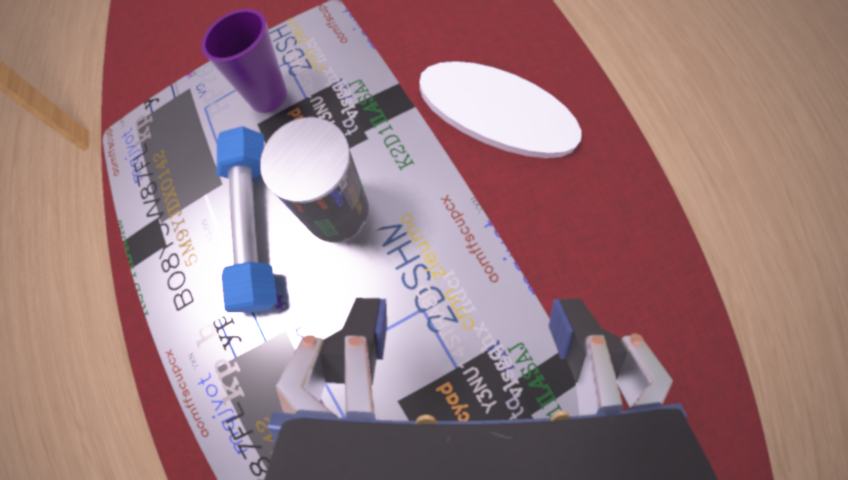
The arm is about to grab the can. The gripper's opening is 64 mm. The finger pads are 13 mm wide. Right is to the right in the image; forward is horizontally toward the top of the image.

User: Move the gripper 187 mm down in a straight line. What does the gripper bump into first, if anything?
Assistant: Nothing
